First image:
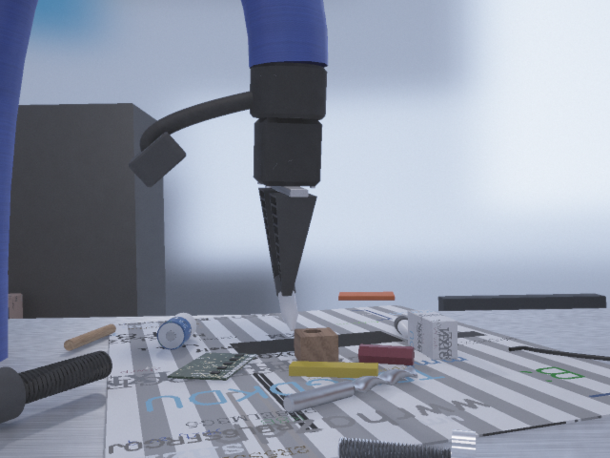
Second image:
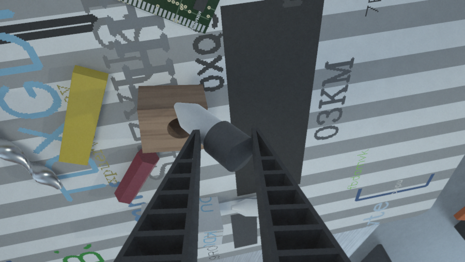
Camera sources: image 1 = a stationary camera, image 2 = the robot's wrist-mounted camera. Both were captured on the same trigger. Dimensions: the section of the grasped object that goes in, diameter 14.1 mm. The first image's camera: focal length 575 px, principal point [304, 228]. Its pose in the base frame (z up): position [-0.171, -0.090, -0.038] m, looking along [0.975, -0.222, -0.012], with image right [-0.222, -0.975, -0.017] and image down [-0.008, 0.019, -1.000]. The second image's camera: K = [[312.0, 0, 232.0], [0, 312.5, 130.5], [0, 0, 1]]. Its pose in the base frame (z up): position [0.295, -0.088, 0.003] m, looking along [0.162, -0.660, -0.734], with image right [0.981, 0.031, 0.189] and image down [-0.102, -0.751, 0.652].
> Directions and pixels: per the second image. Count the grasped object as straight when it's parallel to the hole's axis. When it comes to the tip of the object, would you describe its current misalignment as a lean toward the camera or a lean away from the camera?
Away

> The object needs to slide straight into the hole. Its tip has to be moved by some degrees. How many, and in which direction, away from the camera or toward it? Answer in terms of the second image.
3 degrees, toward the camera.

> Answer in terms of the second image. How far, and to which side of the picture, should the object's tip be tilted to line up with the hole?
30° to the right

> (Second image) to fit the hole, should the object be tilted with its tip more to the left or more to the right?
right

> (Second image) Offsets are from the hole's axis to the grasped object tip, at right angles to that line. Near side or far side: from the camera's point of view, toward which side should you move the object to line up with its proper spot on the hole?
Far side
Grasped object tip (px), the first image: [292, 330]
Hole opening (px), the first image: [312, 331]
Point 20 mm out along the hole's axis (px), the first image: [312, 307]
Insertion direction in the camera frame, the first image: [0.02, 1.00, 0.01]
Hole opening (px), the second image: [181, 128]
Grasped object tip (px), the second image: [176, 105]
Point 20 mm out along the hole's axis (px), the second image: [183, 154]
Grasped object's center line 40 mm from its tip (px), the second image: [228, 145]
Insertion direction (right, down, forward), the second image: [-0.19, -0.65, 0.73]
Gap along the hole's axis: 2.1 mm
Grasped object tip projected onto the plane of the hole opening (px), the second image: [176, 103]
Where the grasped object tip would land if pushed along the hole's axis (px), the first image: [292, 332]

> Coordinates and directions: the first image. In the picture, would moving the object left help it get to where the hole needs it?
No

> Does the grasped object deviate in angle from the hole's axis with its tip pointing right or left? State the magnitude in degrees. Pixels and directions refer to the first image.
Right, 9°
